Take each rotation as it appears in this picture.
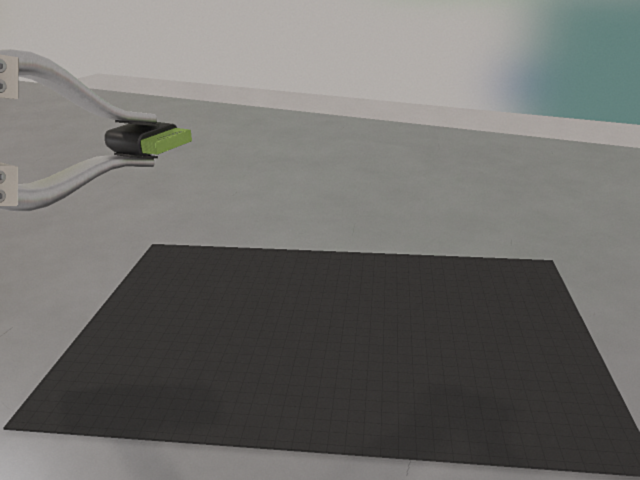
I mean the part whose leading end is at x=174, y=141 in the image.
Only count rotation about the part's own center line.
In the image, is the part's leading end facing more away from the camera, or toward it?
toward
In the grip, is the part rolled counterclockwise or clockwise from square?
counterclockwise
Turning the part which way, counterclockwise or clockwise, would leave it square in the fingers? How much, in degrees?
clockwise, 17°
